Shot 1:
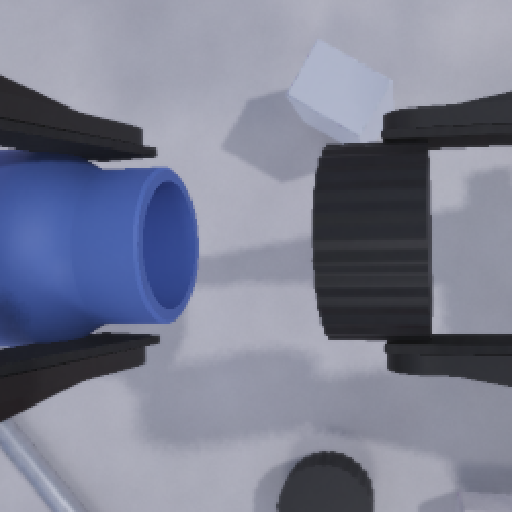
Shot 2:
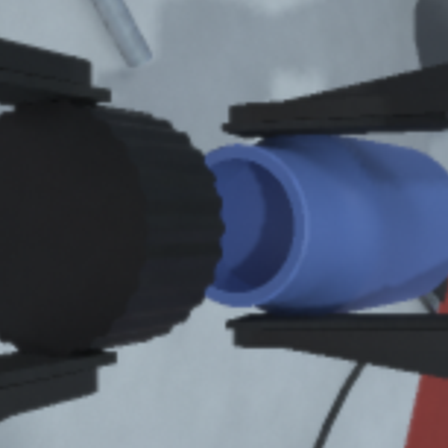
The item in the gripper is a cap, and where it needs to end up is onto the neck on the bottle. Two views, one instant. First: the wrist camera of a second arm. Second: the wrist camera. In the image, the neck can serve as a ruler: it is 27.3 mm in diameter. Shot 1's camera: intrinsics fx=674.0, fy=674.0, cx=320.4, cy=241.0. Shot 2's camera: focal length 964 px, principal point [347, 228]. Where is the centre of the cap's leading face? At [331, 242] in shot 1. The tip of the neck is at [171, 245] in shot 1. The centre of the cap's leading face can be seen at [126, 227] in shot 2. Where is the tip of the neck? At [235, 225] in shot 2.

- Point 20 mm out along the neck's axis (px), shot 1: [282, 243]
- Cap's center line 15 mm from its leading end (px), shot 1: [422, 240]
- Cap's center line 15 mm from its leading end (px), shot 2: [50, 228]
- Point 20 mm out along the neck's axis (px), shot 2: [162, 226]
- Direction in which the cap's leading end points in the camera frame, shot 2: [0.43, -0.01, 0.90]
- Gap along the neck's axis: 28.2 mm
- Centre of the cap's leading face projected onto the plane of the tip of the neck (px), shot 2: [235, 225]
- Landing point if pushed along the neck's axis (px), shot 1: [171, 245]
